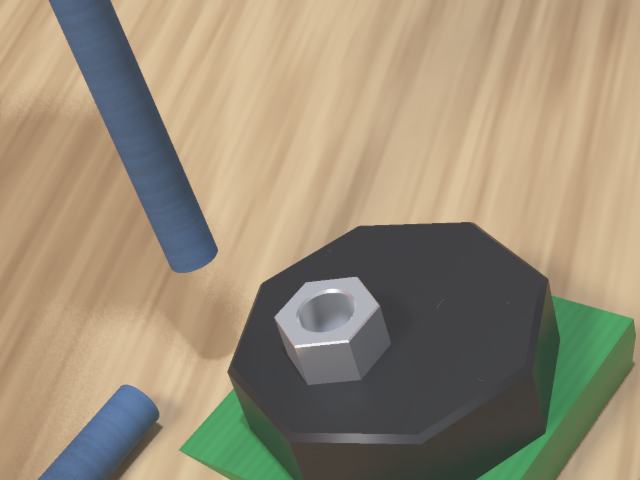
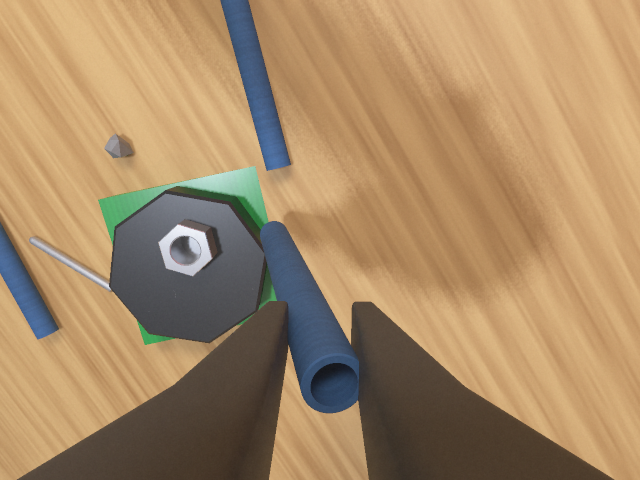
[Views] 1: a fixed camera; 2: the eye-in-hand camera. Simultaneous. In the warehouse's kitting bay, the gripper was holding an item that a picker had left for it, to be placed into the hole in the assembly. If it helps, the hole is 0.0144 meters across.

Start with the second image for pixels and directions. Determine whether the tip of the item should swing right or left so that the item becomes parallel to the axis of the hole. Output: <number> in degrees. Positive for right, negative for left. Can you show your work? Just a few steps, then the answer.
Tip at [274, 234]
50 mm back along its center line: [286, 264]
If it were straight, that would be at [266, 261]
The difference has a component of 19.7 px right
At about 2.65 px/mm, that's 19.7 / 2.65 = 7.4 mm
Its rear end leans asin(7.4 / 50) = 9° that way, so its tip points left
=> 9
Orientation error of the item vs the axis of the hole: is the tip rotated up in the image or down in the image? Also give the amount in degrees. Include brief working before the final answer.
Tip at [274, 234]
50 mm back along its center line: [286, 264]
If it were straight, that would be at [266, 261]
The difference has a component of 3.7 px down in the image
At about 2.55 px/mm, that's 3.7 / 2.55 = 1.5 mm
Its rear end leans asin(1.5 / 50) = 2° that way, so its tip points up in the image
=> 2 degrees up
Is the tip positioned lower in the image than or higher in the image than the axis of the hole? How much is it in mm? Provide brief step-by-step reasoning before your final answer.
Tip at [274, 234], hole at [185, 250]
Gap along the axis ≈ 3.0 mm
Pushed straight in, it lands at [274, 233]
Its miss has a component of 16.5 px up in the image
Scale that way ≈ 1.98 px/mm
Offset = 16.5 / 1.98 = 8.3 mm
=> 8.3 mm higher
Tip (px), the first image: [194, 257]
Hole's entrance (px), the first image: [326, 310]
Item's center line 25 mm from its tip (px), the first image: [159, 180]
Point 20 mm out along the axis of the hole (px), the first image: [306, 251]
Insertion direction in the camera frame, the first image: [0.24, 0.75, 0.62]
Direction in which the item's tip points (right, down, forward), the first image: [0.31, 0.81, 0.50]
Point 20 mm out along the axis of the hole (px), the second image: [174, 261]
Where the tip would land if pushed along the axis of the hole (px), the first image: [197, 266]
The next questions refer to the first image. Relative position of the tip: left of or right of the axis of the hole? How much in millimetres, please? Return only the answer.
27.4 mm left
